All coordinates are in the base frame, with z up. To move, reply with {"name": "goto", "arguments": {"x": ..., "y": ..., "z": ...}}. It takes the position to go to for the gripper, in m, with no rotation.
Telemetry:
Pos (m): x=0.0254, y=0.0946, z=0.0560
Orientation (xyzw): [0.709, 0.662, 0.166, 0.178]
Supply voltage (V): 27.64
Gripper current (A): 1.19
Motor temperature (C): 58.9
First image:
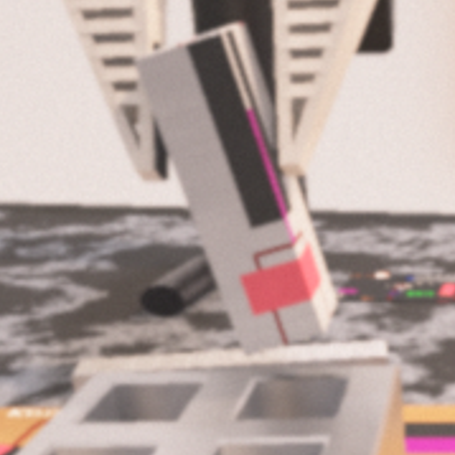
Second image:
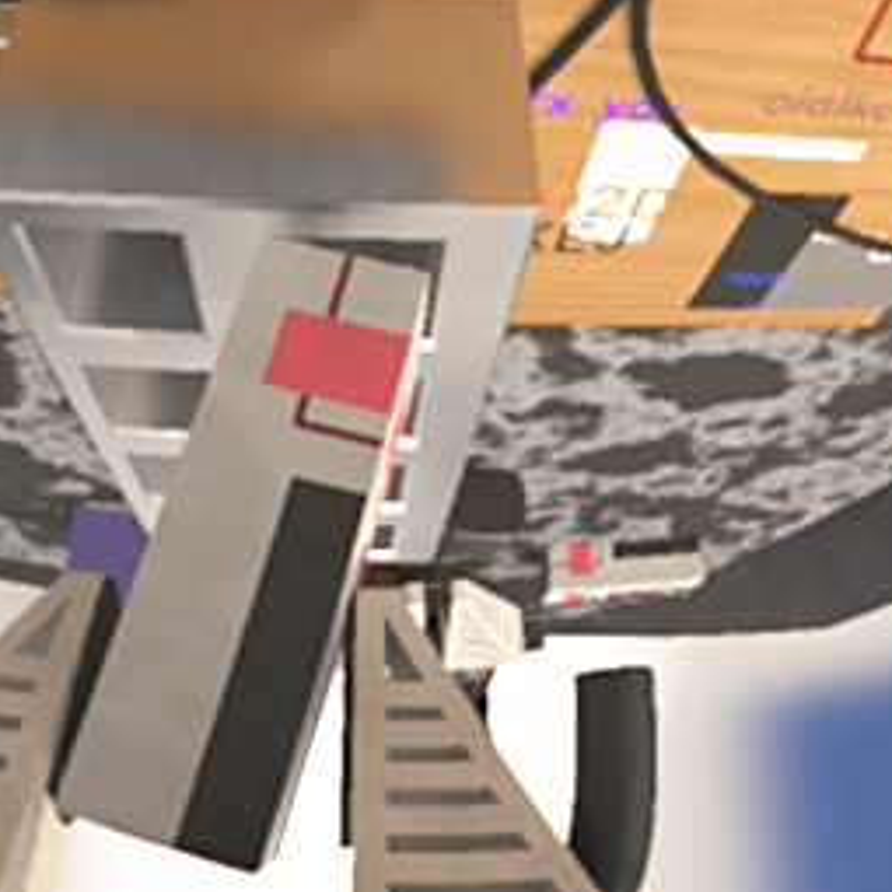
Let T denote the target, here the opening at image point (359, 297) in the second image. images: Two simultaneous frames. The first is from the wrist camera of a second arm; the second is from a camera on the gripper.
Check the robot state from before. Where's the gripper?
x=0.0254, y=0.0946, z=0.0560
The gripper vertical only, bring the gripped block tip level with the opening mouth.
{"name": "goto", "arguments": {"x": 0.0254, "y": 0.0946, "z": 0.0437}}
